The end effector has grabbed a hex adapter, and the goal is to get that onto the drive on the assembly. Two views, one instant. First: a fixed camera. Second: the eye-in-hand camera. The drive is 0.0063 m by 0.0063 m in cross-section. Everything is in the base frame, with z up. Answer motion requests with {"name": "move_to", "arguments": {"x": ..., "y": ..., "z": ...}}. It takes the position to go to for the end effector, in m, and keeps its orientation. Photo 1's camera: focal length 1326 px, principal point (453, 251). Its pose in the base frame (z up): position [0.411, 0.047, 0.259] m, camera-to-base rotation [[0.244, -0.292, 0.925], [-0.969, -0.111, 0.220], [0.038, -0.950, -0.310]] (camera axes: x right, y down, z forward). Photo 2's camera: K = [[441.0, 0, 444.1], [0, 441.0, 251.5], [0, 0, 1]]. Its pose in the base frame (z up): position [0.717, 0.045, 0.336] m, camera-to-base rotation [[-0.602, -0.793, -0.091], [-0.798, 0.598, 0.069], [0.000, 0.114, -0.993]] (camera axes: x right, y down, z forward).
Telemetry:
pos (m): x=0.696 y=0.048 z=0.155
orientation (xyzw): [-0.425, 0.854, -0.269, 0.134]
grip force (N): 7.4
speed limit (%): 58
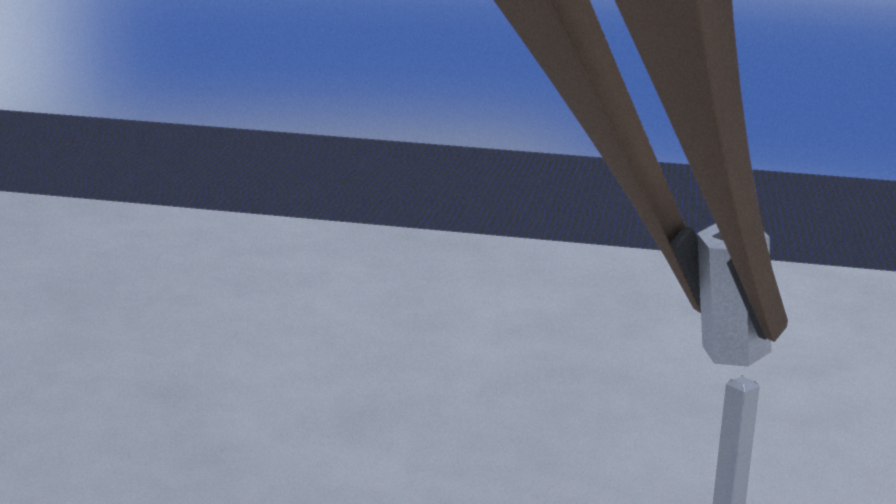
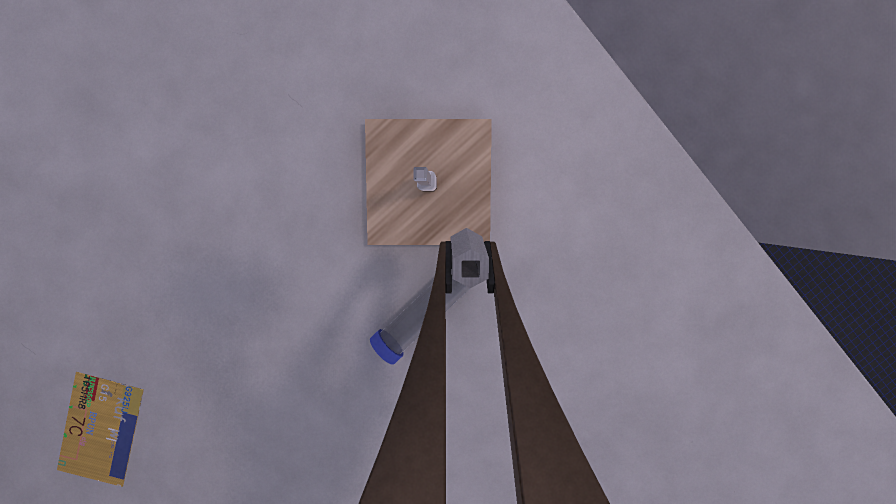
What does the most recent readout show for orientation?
[-0.425, 0.854, -0.269, 0.134]
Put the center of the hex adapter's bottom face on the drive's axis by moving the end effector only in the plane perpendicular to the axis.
{"name": "move_to", "arguments": {"x": 0.734, "y": 0.046, "z": 0.155}}
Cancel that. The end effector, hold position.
{"name": "move_to", "arguments": {"x": 0.696, "y": 0.048, "z": 0.155}}
